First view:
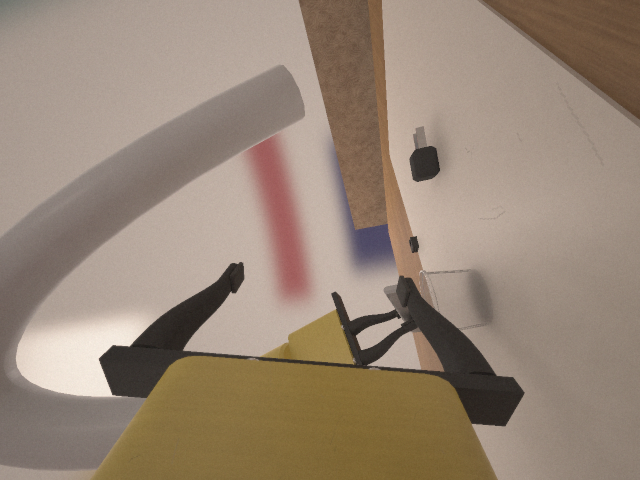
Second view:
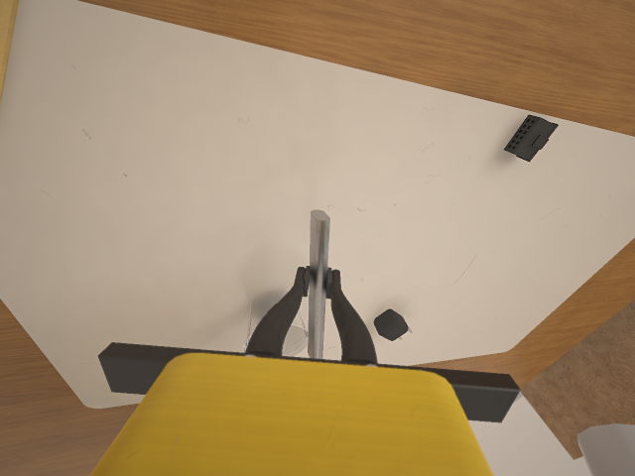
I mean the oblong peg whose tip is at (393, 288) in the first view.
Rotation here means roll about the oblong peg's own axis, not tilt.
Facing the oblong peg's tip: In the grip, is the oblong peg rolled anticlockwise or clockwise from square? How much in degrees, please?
Clockwise, 18°
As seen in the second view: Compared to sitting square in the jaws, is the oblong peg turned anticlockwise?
Yes
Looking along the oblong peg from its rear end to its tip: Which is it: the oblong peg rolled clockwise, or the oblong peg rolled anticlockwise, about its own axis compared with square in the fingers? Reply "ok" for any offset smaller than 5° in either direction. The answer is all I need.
Anticlockwise
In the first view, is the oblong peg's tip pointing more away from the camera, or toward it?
Toward
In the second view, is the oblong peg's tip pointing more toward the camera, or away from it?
Away
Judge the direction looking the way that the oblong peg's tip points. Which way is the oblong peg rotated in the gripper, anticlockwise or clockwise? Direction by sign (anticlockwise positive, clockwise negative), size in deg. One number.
18
